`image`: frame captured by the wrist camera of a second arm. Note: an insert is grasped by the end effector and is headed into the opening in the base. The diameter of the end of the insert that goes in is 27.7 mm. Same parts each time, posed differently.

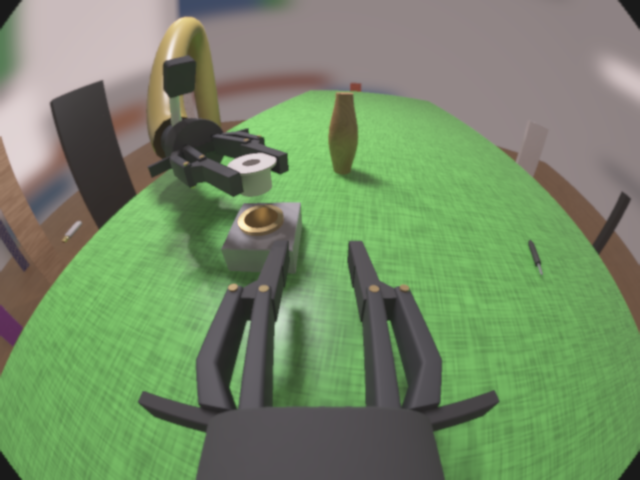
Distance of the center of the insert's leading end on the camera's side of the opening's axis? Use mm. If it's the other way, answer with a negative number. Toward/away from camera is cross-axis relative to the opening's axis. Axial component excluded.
0
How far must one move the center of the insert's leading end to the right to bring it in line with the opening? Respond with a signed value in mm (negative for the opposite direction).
0
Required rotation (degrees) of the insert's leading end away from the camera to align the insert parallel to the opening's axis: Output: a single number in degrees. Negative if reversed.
0
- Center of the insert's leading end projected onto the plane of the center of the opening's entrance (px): [260, 217]

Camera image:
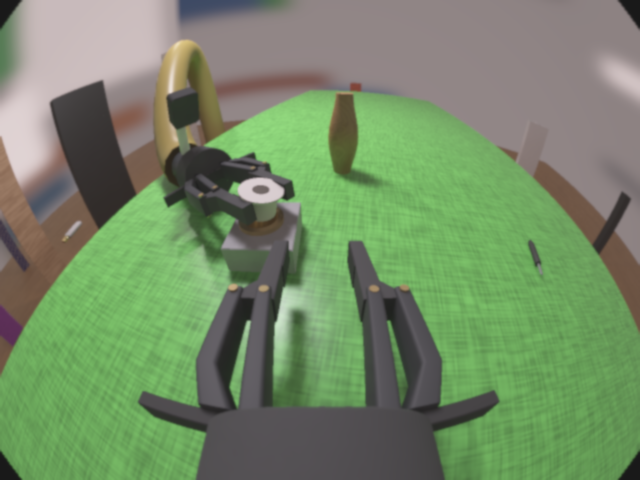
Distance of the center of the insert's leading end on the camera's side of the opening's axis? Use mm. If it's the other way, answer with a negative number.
-3
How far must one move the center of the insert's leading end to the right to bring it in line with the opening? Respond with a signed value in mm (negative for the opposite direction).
0
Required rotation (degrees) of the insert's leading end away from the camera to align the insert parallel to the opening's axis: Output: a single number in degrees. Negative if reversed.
-5
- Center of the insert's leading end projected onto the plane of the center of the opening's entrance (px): [260, 215]
